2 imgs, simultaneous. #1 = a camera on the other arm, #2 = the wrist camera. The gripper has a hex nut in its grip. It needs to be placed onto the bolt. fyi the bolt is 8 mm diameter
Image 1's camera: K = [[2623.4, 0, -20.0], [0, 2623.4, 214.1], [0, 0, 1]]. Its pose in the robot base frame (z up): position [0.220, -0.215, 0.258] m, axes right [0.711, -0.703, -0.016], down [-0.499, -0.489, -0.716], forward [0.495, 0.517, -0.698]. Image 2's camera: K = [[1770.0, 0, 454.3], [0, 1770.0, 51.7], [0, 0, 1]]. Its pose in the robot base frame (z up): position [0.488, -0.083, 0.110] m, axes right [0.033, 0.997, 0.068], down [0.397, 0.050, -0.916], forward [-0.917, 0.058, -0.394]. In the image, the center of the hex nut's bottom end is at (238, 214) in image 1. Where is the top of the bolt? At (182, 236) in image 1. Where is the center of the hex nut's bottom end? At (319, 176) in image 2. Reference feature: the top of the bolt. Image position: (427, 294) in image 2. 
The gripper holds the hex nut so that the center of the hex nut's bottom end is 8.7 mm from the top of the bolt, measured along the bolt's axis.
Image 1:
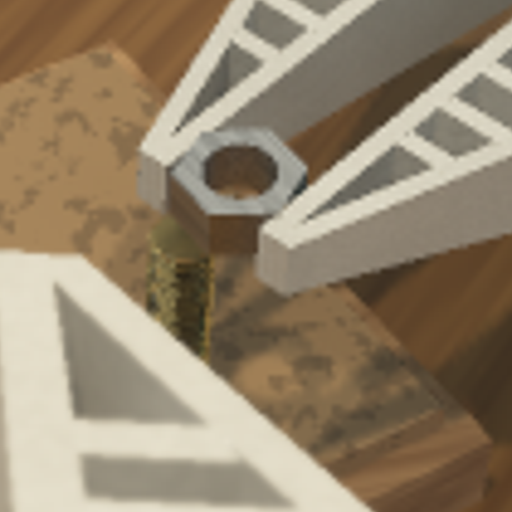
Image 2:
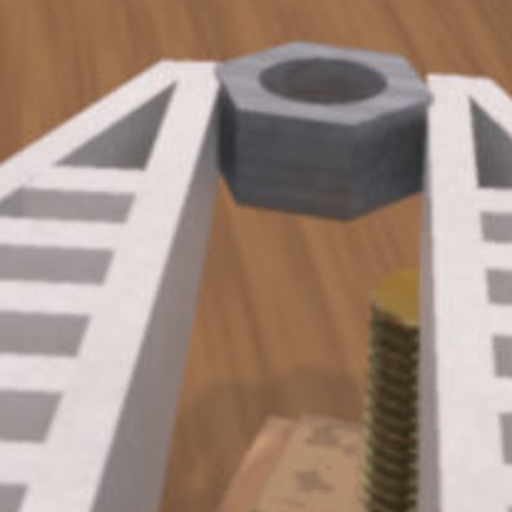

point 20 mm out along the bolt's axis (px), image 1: (189, 106)
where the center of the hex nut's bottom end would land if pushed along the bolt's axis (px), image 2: (314, 290)
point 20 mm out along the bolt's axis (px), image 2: (447, 24)
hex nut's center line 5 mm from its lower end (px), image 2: (322, 106)

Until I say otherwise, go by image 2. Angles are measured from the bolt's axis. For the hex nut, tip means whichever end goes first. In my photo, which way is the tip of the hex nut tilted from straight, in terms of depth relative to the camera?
Toward the camera
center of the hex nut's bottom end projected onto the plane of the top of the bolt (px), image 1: (234, 269)
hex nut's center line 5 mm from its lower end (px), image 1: (239, 182)
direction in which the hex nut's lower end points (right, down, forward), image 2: [-0.06, 0.94, 0.35]
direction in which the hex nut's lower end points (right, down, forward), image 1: [0.05, 0.69, 0.72]

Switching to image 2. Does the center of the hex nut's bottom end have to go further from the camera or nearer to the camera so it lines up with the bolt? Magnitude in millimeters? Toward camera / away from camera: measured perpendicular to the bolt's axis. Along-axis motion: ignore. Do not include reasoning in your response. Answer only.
further, 0.2 mm

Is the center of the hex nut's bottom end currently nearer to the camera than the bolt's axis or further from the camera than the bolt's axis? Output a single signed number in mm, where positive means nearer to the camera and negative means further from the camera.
+0.2
